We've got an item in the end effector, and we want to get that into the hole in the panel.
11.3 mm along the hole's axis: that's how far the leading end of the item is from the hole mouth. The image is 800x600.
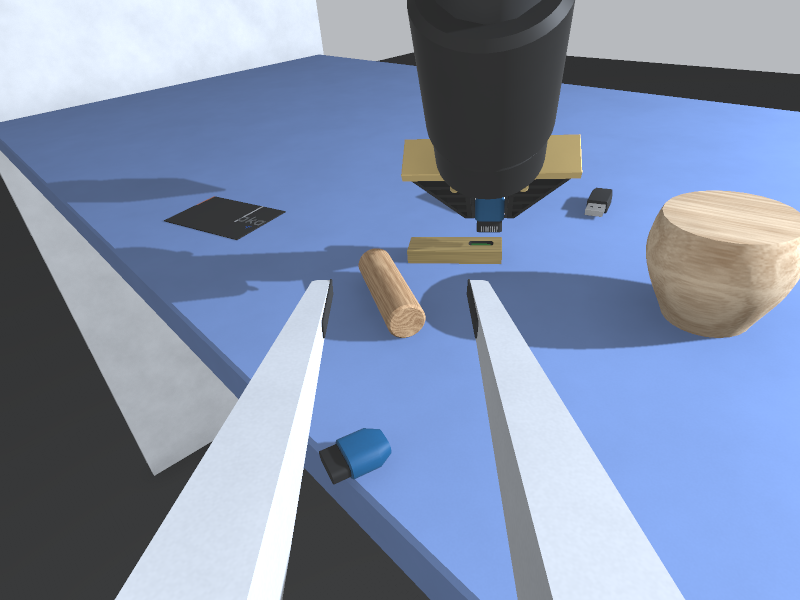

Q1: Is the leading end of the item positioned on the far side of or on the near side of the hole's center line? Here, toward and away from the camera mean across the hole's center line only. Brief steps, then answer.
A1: Tip at (489, 231), hole at (481, 243)
Gap along the axis ≈ 11.3 mm
Pushed straight in, it lands at (488, 247)
Its miss has a component of 3.9 px to the near side
Scale that way ≈ 0.74 px/mm
Offset = 3.9 / 0.74 = 5.3 mm
Answer: near side
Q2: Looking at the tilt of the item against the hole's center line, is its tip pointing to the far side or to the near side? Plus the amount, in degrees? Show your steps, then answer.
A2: Tip at (489, 231)
10 mm back along its center line: (489, 215)
If it were straight, that would be at (489, 216)
The difference has a component of 1.0 px to the far side
At about 0.69 px/mm, that's 1.0 / 0.69 = 1.4 mm
Its top leans asin(1.4 / 10) = 8° that way, so its tip points to the near side
Answer: near side, 8°
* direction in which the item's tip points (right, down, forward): [0.05, 0.91, 0.42]
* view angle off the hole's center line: 62°
